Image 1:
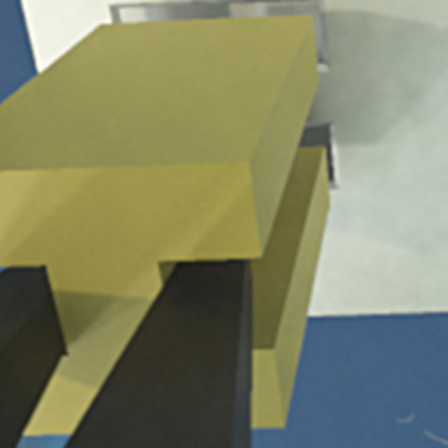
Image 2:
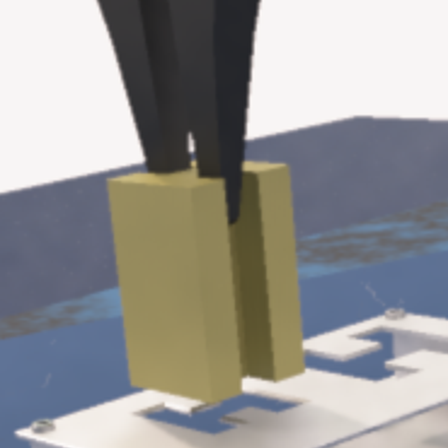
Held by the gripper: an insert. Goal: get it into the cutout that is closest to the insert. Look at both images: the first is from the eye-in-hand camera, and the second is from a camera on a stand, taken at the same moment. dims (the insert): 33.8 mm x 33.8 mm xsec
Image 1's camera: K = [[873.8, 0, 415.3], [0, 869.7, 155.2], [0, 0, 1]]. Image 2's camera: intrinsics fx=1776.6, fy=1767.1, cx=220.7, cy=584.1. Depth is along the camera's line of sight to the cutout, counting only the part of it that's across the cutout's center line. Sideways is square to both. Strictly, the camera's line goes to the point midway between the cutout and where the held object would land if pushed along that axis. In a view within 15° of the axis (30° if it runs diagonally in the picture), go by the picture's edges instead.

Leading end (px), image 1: [220, 117]
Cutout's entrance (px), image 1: [229, 100]
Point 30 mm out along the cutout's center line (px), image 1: [187, 174]
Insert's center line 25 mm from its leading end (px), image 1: [183, 183]
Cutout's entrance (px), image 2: [220, 407]
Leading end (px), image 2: [217, 379]
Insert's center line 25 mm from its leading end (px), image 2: [208, 289]
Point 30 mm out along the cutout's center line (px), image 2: [209, 300]
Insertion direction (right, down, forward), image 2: [0.09, 0.92, 0.37]
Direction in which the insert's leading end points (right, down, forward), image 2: [0.09, 0.92, 0.37]
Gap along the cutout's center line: 8.0 mm
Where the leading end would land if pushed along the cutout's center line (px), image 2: [220, 407]
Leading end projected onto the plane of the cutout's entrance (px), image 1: [230, 100]
